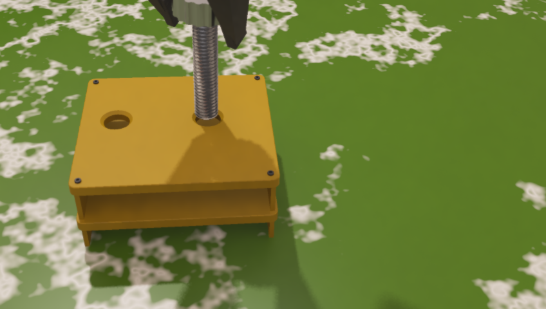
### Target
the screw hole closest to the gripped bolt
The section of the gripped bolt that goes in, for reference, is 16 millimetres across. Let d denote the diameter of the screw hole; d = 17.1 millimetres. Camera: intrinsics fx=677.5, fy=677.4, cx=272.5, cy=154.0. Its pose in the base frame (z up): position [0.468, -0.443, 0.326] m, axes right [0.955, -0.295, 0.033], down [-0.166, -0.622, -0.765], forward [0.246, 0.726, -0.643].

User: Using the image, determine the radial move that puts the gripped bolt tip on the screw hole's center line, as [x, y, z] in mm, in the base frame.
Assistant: [0.4, -2.4, 0.0]
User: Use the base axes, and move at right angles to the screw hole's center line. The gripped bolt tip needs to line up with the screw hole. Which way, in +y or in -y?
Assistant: -y
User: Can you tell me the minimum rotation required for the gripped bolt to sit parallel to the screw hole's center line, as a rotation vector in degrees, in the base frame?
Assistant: [-2, -1, 0]
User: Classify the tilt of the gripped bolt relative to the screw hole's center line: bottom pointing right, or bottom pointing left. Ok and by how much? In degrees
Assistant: left, 1 degree
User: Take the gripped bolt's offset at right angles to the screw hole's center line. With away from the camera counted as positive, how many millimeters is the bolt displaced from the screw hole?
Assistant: 2 mm
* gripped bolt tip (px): (206, 113)
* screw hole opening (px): (207, 116)
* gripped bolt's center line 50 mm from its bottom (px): (205, 49)
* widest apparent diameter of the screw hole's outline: 26 px
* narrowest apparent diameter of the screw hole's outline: 15 px
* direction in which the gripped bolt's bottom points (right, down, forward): [-0.05, 0.75, 0.66]
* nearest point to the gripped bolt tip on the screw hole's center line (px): (207, 115)
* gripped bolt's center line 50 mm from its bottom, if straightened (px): (204, 48)
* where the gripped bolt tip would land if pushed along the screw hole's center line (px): (206, 114)
